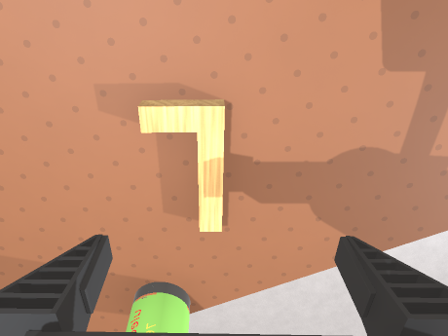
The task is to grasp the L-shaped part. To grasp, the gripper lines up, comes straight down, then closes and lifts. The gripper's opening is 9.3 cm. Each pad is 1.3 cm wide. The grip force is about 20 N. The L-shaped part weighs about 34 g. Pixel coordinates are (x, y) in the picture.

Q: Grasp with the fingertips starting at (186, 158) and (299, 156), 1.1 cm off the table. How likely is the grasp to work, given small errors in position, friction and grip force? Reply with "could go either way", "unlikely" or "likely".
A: likely
